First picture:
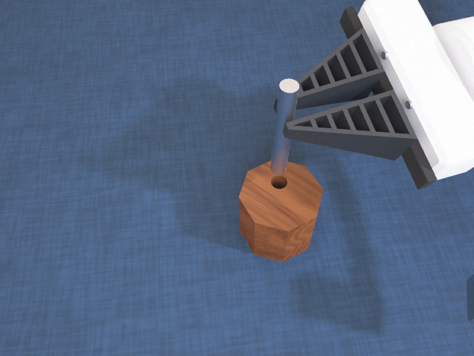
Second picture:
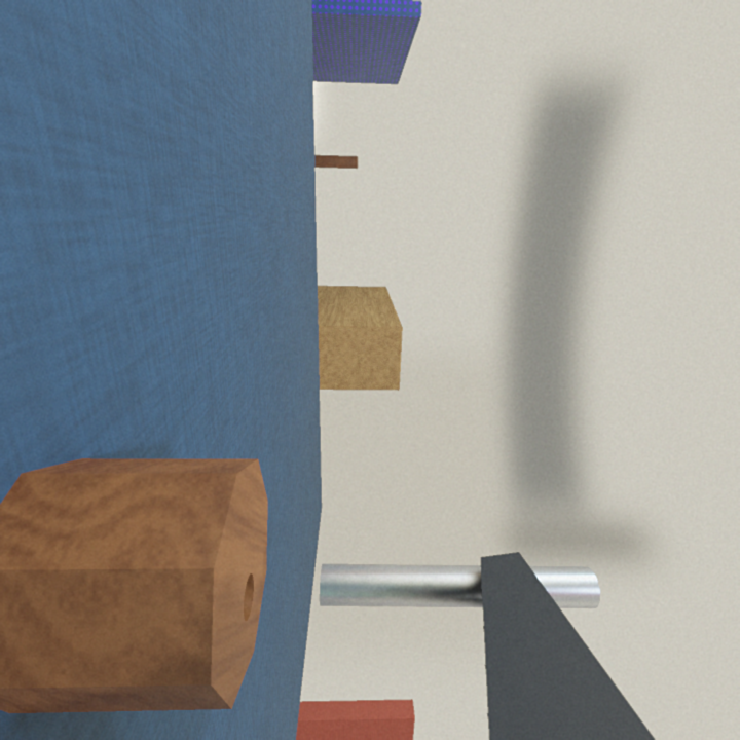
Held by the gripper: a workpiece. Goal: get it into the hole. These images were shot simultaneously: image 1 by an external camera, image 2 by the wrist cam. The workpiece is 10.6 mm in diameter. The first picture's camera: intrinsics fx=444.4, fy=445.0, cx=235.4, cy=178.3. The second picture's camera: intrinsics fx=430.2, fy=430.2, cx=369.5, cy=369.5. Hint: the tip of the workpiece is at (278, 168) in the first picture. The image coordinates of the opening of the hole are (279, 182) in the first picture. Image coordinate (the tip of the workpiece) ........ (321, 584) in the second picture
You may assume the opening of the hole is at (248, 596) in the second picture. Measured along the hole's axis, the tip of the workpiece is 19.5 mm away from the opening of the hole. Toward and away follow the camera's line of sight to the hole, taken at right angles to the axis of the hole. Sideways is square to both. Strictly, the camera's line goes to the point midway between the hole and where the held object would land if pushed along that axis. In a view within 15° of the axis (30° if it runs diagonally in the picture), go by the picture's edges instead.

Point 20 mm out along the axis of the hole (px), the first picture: (280, 165)
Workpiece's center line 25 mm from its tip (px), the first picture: (281, 145)
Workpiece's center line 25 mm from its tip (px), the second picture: (411, 585)
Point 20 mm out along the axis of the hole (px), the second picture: (322, 595)
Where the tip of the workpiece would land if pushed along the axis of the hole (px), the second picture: (250, 585)
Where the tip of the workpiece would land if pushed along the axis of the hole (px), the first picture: (276, 184)
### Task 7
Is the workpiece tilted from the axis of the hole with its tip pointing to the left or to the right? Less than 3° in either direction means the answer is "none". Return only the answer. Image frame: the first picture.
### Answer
none
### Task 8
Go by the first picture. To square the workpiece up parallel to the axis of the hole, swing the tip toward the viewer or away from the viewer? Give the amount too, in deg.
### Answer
0°
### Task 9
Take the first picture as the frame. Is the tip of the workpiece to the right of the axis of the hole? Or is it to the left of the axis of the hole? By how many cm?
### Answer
0.15 cm left
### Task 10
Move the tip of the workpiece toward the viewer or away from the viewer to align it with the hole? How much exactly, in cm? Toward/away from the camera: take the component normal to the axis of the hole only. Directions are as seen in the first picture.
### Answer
0.24 cm away
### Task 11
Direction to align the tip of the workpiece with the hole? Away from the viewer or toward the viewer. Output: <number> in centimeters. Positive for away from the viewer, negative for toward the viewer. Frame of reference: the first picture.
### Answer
+0.24
